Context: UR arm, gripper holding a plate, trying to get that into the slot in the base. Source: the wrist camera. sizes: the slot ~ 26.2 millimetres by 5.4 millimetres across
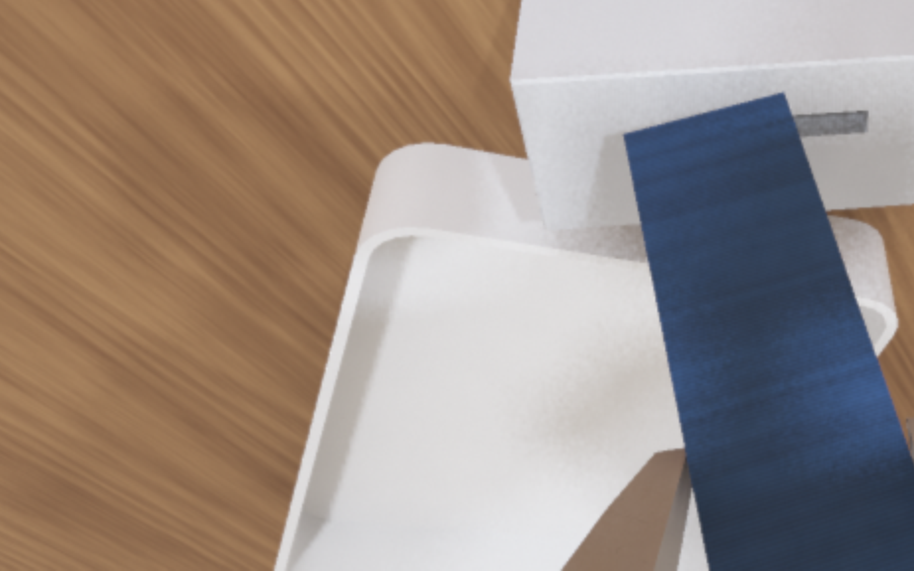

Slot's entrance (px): (788, 126)
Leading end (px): (706, 121)
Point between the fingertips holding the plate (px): (800, 446)
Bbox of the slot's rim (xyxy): [708, 110, 868, 143]
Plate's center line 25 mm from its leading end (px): (742, 253)
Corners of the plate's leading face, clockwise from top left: (622, 133), (783, 90), (786, 109), (628, 151)
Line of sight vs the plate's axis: 48 deg
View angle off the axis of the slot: 48 deg
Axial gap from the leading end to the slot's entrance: 7 mm
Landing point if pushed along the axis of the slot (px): (705, 88)
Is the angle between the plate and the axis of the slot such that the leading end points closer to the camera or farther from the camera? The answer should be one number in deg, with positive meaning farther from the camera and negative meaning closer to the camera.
-1
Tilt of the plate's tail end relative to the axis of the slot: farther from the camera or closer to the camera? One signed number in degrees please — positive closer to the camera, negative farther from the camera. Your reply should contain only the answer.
-1
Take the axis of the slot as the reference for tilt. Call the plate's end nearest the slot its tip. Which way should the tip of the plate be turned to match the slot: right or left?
Right
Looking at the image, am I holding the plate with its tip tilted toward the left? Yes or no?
Yes
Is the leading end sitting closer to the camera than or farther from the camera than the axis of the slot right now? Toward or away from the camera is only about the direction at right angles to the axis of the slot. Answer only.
Closer
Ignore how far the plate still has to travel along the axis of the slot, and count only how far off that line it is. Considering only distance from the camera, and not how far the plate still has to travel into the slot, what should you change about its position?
Move it farther from the camera
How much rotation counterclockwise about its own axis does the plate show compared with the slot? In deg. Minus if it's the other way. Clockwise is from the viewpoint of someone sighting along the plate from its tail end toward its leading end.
+6
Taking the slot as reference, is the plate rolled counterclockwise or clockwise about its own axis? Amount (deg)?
6 deg counterclockwise
